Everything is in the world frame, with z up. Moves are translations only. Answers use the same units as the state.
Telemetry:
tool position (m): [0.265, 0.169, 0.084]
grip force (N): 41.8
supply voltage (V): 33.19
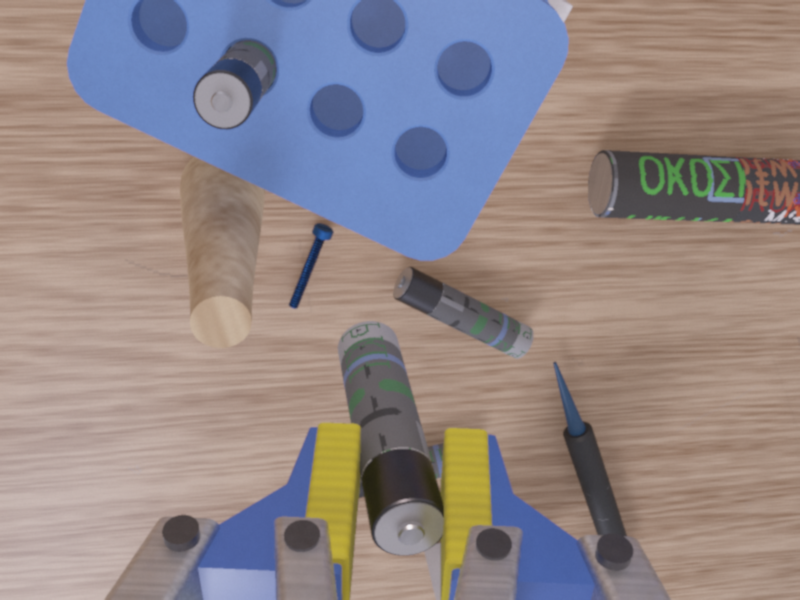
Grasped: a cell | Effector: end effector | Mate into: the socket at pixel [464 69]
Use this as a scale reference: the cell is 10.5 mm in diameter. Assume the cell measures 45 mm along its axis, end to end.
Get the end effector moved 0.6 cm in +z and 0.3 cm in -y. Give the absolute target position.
[0.265, 0.166, 0.090]
